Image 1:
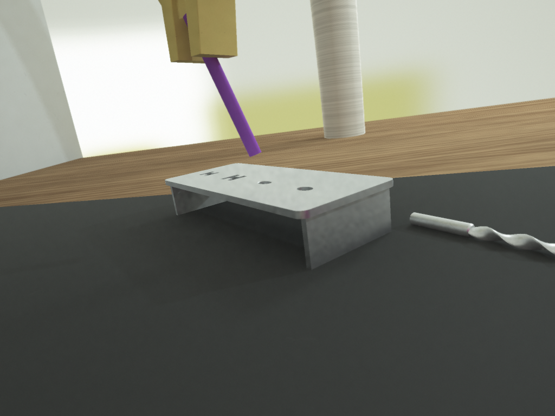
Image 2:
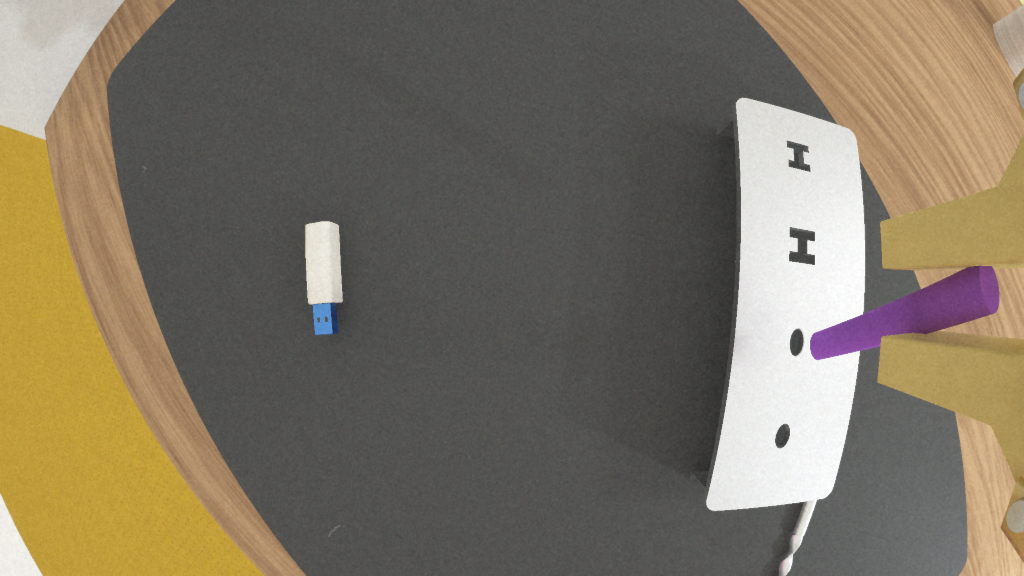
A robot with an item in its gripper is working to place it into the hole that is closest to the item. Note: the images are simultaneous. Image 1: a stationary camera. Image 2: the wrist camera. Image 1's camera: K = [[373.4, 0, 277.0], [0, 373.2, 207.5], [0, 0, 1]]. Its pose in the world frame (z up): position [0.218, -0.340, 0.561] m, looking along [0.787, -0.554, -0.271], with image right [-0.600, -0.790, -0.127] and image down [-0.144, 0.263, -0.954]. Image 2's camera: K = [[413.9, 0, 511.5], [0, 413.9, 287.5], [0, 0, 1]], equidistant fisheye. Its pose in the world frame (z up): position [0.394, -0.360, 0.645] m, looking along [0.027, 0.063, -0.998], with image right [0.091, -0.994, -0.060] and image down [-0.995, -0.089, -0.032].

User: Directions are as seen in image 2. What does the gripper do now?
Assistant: Swing the item's tail end 10° down in the image and 14° farther from the camera, pivoting on its tip. Twist it 5° clockwise, as seen from its tail end. Move the item 3.4 mm farther from the camera. Then guide it straight in.
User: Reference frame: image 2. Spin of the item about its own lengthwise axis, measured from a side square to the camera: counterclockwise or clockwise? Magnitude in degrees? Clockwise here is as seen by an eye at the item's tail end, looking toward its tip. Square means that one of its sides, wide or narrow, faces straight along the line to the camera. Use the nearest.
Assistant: Clockwise, 10°
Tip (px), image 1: [255, 154]
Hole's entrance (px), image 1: [264, 182]
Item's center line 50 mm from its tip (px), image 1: [212, 64]
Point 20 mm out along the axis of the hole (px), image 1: [259, 146]
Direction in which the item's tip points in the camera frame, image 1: [0.42, 0.88, 0.23]
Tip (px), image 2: [817, 346]
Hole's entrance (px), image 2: [797, 342]
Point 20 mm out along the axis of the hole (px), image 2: [831, 347]
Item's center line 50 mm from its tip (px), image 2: [909, 316]
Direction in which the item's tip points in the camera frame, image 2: [0.27, 0.24, 0.93]
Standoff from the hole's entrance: 16.3 mm
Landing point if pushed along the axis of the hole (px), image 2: [789, 341]
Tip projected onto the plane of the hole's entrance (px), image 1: [259, 183]
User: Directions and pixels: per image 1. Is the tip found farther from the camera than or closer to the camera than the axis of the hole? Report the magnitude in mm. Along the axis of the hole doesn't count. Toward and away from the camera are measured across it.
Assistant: Closer, 1.9 mm
